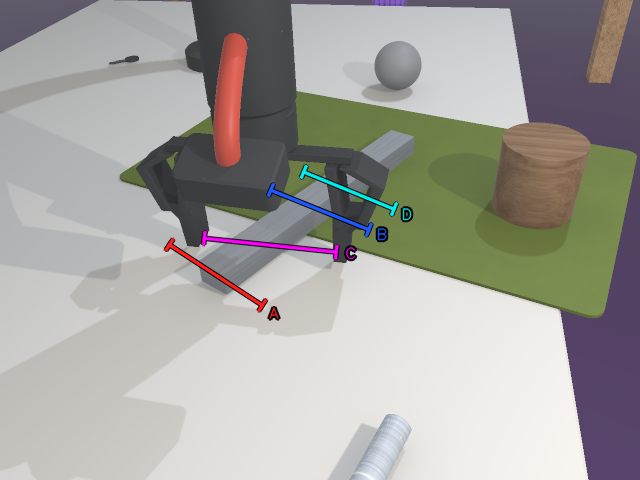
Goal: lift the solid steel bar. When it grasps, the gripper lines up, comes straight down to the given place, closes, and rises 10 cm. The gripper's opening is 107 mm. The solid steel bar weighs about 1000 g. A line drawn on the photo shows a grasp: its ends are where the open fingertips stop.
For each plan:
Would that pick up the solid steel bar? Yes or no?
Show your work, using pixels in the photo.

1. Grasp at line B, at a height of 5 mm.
Open fingertips: (270, 190) and (368, 229)
Way in: clear.
The fingers overlap it by 13 mm from their tips.
Width at the pads: 26 mm
Once gripped, the pads press on it head-on.
Weight: about 1000 g
Center of mass: (322, 198), 10 mm horizontally from the middle of where it's gripped
The pads can hold that.
Answer: Yes
